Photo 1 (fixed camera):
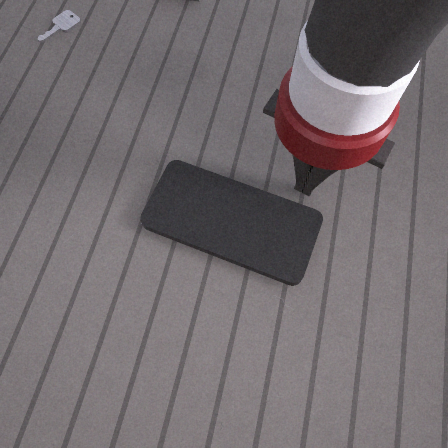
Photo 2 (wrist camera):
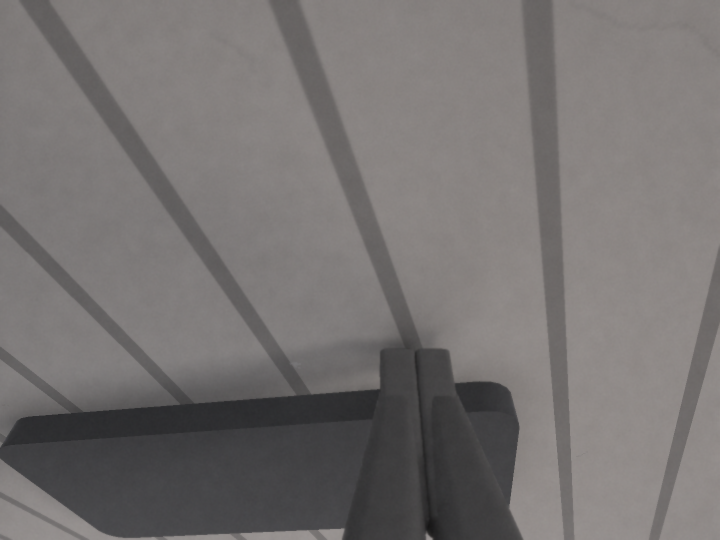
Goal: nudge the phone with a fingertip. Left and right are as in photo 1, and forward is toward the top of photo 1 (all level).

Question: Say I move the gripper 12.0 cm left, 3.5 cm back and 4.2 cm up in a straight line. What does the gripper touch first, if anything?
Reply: Nothing
